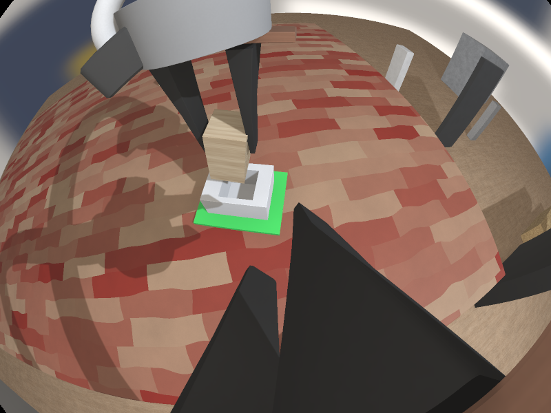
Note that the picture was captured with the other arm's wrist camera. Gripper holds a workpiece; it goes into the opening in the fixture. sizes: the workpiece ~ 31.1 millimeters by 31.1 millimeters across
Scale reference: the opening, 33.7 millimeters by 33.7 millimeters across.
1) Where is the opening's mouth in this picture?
[238, 183]
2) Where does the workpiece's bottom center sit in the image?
[231, 167]
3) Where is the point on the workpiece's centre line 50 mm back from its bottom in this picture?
[229, 128]
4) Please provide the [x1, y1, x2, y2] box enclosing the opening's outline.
[218, 168, 259, 200]
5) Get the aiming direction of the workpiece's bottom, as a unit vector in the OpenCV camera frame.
[-0.16, 0.41, 0.90]
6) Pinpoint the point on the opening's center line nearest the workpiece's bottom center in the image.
[236, 174]
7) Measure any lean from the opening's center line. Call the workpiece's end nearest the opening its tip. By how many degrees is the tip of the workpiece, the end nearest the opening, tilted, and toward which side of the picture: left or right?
8° to the left
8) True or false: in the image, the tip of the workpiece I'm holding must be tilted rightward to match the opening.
True
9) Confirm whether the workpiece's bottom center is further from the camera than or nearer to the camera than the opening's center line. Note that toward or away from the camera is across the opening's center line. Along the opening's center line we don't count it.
further
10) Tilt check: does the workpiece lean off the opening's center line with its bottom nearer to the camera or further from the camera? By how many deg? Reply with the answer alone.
further, 4°
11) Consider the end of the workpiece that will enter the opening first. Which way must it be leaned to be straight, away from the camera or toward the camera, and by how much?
Toward the camera, 4°
